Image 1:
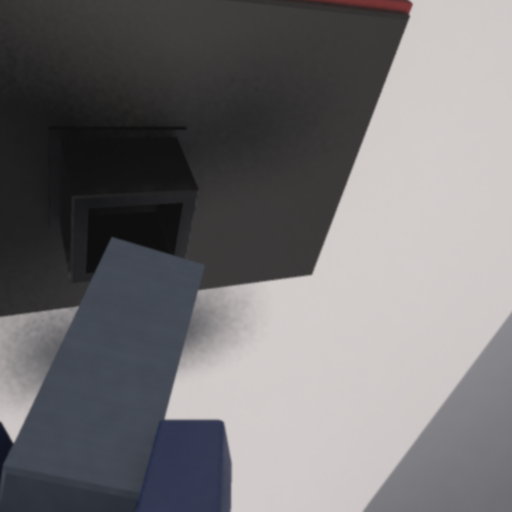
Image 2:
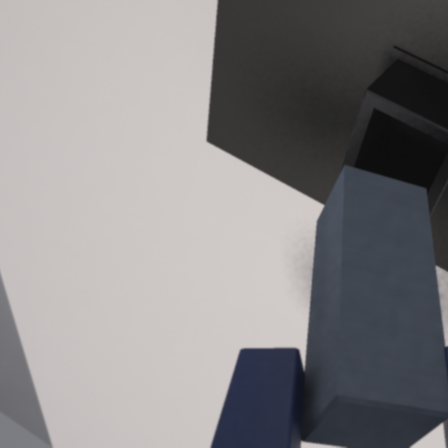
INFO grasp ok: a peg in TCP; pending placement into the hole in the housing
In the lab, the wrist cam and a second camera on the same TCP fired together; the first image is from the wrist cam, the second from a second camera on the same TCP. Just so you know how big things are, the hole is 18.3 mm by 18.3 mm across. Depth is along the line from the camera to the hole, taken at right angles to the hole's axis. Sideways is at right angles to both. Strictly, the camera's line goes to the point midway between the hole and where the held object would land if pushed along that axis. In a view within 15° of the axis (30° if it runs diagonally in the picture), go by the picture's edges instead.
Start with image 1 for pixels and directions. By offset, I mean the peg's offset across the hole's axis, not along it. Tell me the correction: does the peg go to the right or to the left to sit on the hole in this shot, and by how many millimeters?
To the left, 0.6 millimeters

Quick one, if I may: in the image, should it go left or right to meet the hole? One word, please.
left

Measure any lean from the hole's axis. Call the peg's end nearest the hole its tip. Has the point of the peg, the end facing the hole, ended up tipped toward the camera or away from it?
Away from it

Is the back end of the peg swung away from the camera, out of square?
No

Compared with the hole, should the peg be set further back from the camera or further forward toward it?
Further back

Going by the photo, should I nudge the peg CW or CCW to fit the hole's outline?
Nudge it 6.9° CCW.

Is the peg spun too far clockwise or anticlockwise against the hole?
clockwise

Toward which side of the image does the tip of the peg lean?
Right

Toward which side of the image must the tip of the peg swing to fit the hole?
Left

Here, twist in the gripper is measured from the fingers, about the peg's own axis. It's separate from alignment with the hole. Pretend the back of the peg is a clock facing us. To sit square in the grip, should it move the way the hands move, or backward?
It should move backward, 22.7°.

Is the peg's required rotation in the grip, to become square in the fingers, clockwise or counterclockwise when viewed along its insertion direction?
Counterclockwise
